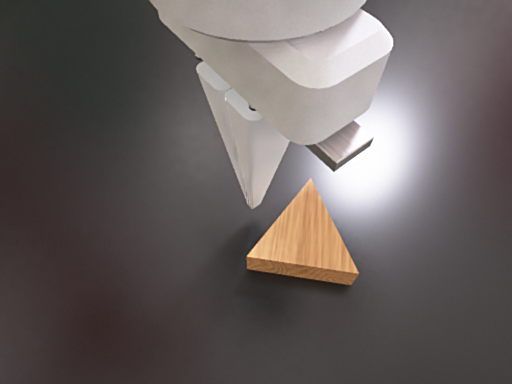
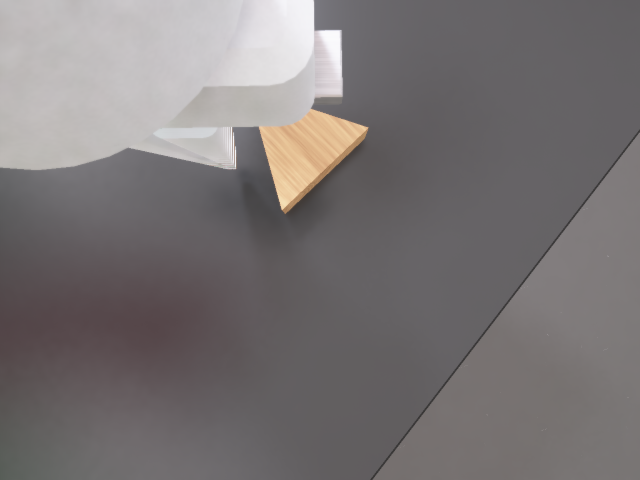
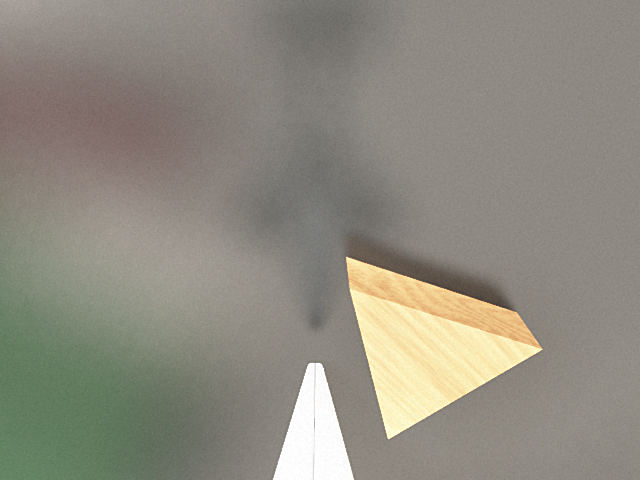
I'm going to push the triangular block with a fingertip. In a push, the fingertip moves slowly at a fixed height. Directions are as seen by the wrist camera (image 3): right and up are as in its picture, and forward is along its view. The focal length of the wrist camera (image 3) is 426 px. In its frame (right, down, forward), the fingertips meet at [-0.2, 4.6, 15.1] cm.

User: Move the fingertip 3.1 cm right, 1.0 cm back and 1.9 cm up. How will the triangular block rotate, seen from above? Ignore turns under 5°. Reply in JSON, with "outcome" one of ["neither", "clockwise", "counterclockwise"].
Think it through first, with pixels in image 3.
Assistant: The push goes from [315, 368] to [407, 319].
In image 3, it goes mostly right.
The center of mass is at [420, 344]. Projected to the push's height, it's at [422, 349].
The push's line passes above the center of mass.
Pushing right, above the center of mass, turns it clockwise.
Answer: {"outcome": "clockwise"}
